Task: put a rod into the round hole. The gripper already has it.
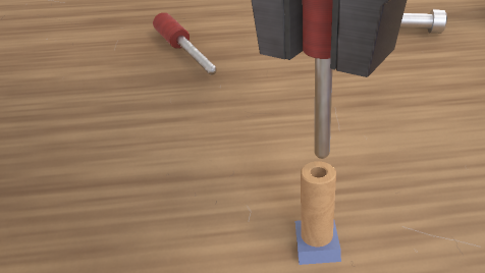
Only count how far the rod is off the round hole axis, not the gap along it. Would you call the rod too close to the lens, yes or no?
No

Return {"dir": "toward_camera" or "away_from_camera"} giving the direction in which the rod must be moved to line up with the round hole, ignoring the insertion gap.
{"dir": "toward_camera"}

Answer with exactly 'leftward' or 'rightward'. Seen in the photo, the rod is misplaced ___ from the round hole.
rightward

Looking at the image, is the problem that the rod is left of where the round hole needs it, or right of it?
It's right of it.

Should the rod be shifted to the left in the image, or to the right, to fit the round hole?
It should be shifted to the left.
